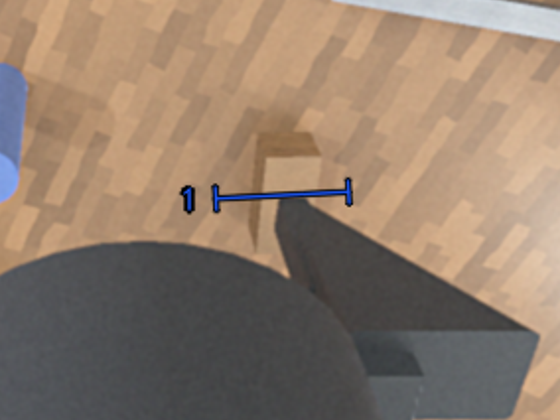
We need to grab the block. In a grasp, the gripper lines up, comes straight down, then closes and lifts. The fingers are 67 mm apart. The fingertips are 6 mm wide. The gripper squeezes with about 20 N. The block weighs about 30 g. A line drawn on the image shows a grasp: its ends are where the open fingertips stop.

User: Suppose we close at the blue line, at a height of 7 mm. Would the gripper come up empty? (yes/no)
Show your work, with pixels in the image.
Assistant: Open fingertips: (215, 198) and (348, 191)
Way in: clear.
The fingers overlap it by 15 mm from their tips.
Width at the pads: 25 mm
Once gripped, the pads press on it head-on.
Weight: about 30 g
Center of mass: (283, 193), 4 mm horizontally from the middle of where it's gripped
The pads can hold that.
Answer: no
